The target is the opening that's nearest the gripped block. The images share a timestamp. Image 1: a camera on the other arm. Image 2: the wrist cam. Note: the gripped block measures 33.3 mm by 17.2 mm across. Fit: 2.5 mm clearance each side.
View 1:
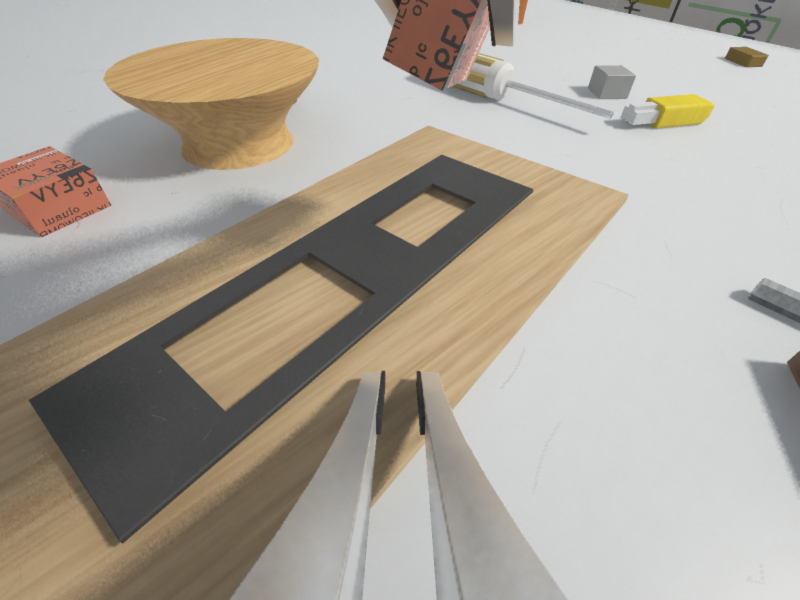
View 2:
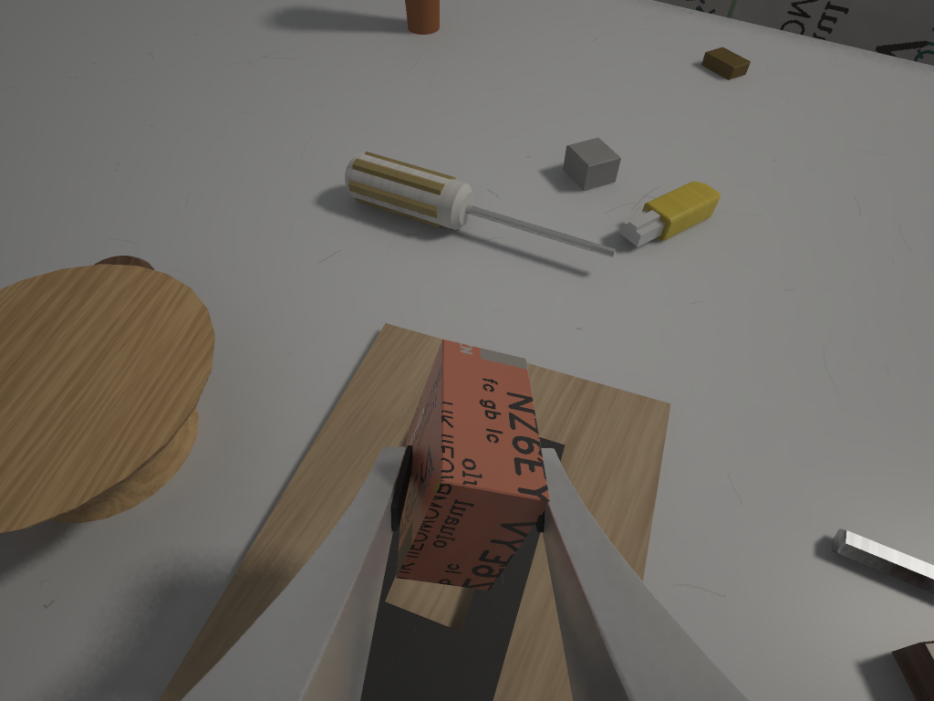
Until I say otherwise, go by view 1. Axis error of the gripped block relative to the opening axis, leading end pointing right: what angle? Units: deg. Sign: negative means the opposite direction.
-20.6
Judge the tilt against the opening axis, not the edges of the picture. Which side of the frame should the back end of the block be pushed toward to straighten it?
Left
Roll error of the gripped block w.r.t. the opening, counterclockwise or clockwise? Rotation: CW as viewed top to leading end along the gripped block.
Counterclockwise
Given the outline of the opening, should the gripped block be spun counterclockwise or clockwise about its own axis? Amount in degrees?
19.5 deg clockwise
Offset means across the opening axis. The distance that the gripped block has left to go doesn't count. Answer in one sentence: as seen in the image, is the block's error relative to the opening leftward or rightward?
Its error is leftward.
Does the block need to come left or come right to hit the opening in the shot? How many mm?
Right, 1.7 mm
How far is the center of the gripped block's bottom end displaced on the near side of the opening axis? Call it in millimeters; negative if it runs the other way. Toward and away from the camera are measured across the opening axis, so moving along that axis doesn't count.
9.3
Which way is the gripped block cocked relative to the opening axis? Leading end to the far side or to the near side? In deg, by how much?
7.2 deg to the near side
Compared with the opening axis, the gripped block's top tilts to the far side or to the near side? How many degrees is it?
7.2 deg to the far side
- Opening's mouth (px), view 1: (425, 212)
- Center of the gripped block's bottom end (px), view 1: (428, 71)
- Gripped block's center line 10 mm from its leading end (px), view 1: (444, 32)
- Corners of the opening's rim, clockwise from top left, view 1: (371, 222), (432, 183), (476, 202), (417, 246)
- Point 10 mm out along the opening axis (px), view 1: (427, 189)
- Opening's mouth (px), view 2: (447, 547)
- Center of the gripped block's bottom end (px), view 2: (443, 505)
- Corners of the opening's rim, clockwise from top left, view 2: (436, 477), (504, 500), (460, 631), (383, 600)
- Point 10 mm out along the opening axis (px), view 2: (446, 535)
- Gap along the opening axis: 52.6 mm
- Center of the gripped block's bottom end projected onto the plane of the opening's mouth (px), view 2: (449, 582)
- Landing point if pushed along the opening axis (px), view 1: (420, 225)
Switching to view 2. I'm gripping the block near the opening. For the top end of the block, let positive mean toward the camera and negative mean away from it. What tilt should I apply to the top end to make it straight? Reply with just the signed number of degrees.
10.8
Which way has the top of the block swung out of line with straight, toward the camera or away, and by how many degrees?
Away from the camera, 10.8°
